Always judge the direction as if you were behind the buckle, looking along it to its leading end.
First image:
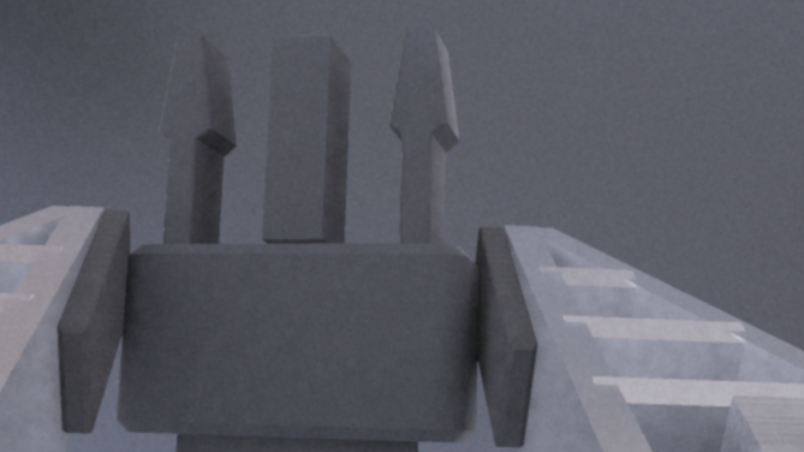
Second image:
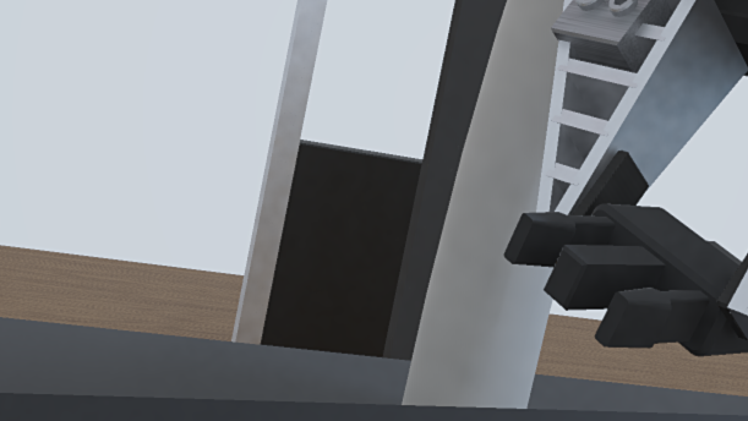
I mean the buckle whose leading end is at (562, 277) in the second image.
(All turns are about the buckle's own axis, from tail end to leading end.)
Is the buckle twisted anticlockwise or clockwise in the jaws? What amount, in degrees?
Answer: anticlockwise, 16°
